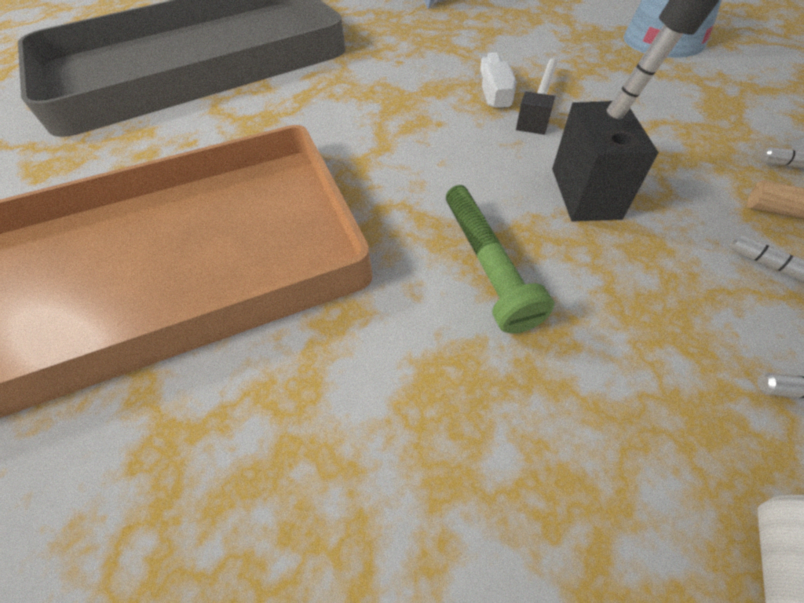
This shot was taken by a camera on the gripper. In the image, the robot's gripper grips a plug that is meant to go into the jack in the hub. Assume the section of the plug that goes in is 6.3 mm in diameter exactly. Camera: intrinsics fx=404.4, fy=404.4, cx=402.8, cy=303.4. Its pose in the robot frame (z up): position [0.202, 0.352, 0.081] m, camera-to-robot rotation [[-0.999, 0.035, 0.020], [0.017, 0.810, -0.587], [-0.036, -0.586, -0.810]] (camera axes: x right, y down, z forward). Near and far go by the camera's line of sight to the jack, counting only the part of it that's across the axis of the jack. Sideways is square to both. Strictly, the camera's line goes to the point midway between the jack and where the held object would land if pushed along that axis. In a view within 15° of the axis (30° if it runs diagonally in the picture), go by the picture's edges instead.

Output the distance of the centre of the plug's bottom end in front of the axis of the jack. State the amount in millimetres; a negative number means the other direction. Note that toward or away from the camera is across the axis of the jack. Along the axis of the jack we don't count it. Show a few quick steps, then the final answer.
Leading end at (613, 115), jack at (621, 139)
Gap along the axis ≈ 5.9 mm
Pushed straight in, it lands at (607, 130)
Its miss has a component of 4.9 px away from the viewer
Scale that way ≈ 1.51 px/mm
Offset = 4.9 / 1.51 = 3.2 mm
So: -3.2

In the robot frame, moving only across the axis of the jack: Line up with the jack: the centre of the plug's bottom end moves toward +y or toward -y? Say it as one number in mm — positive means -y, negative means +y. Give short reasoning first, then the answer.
Move to the right ≈ 5.5 mm, along [-0.87, 0.49, 0.00]
Move away from the viewer ≈ -3.3 mm, along [-0.49, -0.87, 0.00]
y: 5.5 × 0.49 + -3.3 × -0.87 = 5.6 mm
So: -5.6

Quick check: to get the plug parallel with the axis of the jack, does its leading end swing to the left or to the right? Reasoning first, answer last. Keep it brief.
Leading end at (613, 115)
30 mm back along its center line: (676, 24)
If it were straight, that would be at (651, 19)
The difference has a component of 25.9 px to the right
At about 3.62 px/mm, that's 25.9 / 3.62 = 7.2 mm
Its tail end leans asin(7.2 / 30) = 14° that way, so its leading end points to the left
So: right

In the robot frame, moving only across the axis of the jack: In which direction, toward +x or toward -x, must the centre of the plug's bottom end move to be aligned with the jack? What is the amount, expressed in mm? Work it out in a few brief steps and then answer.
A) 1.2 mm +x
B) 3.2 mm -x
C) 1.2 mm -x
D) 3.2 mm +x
Move to the right ≈ 5.5 mm, along [-0.87, 0.49, 0.00]
Move away from the viewer ≈ -3.3 mm, along [-0.49, -0.87, 0.00]
x: 5.5 × -0.87 + -3.3 × -0.49 = -3.2 mm
So: B

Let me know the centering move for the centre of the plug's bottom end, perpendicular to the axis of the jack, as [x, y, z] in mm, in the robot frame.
[-3.2, 5.6, 0.0]

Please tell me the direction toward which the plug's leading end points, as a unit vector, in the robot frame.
[0.24, -0.06, -0.97]

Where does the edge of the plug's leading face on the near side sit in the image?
(612, 118)

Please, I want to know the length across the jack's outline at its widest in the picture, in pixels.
20

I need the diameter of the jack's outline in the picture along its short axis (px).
10

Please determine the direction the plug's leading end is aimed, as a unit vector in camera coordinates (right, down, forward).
[-0.21, 0.53, 0.82]

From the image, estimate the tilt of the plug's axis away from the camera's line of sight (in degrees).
67
